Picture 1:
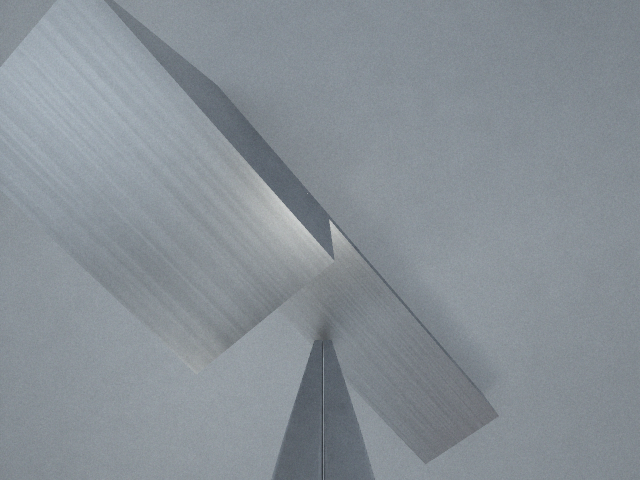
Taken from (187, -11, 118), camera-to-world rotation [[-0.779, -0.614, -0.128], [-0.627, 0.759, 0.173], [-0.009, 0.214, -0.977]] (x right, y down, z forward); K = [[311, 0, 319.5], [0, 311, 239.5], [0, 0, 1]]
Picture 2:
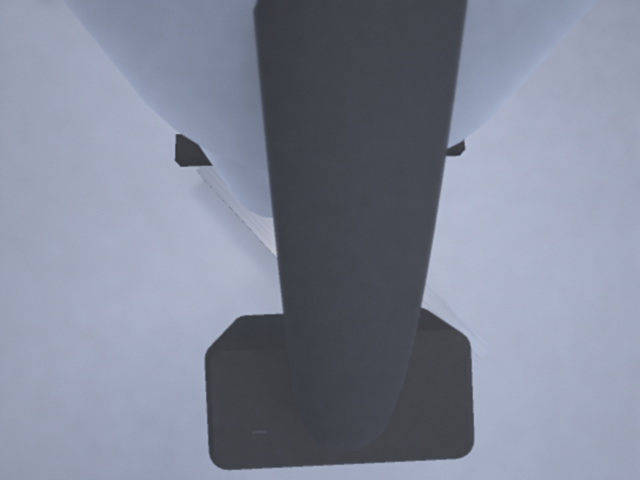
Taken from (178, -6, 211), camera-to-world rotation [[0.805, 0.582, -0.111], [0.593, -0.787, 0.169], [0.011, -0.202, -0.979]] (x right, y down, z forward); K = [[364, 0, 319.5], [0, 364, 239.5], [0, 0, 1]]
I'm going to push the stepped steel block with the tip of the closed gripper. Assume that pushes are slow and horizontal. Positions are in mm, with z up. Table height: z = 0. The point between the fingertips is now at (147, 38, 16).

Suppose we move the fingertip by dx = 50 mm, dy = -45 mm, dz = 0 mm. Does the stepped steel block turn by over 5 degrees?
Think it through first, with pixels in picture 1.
The push goes from (323, 348) to (289, 160).
In picture 1, it goes mostly up.
The center of mass is at (264, 240). Projected to the push's height, it's at (270, 233).
The push's line passes right of the center of mass.
Pushing up, right of the center of mass, turns it counterclockwise.
Answer: Yes.
